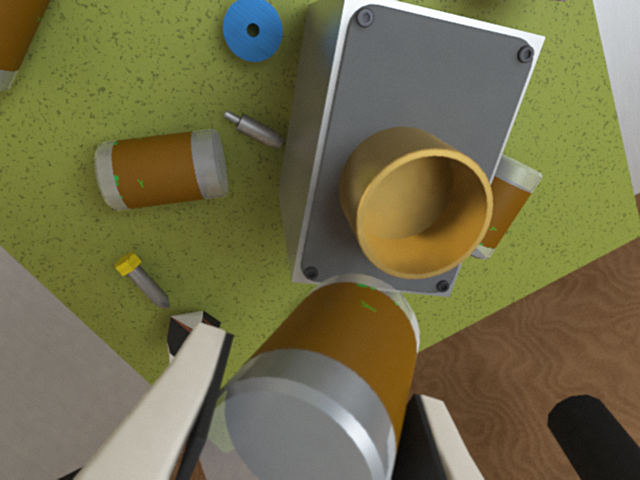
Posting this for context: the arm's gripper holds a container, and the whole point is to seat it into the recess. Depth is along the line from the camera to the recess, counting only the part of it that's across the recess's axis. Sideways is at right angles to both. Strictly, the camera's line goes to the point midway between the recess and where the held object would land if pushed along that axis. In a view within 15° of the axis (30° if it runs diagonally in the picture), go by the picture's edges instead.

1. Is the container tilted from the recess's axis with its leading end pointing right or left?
Right
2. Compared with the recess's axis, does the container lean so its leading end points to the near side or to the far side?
Far side
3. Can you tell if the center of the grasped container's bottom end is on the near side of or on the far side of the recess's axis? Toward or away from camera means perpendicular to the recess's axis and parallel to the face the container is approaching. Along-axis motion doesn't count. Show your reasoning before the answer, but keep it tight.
Leading end at (358, 329), recess at (425, 218)
Gap along the axis ≈ 15.4 mm
Pushed straight in, it lands at (350, 305)
Its miss has a component of 40.1 px to the far side
Scale that way ≈ 2.19 px/mm
Offset = 40.1 / 2.19 = 18.3 mm
Final answer: Far side
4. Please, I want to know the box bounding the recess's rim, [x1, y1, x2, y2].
[363, 155, 487, 274]
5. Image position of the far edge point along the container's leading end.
(379, 377)
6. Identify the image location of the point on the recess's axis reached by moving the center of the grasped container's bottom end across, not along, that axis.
(441, 236)
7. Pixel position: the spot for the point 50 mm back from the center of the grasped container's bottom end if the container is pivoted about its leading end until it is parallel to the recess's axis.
(399, 445)
